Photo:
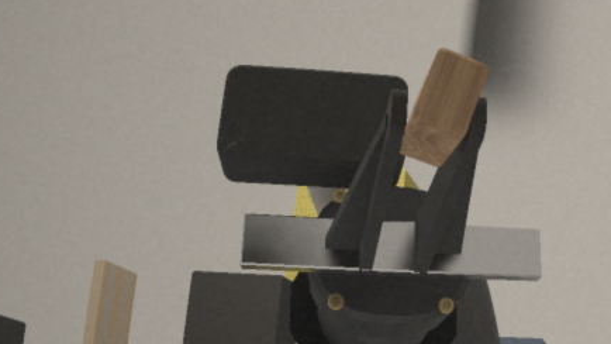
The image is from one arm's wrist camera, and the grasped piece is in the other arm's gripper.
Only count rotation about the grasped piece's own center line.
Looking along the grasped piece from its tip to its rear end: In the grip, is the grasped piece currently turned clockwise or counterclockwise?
clockwise
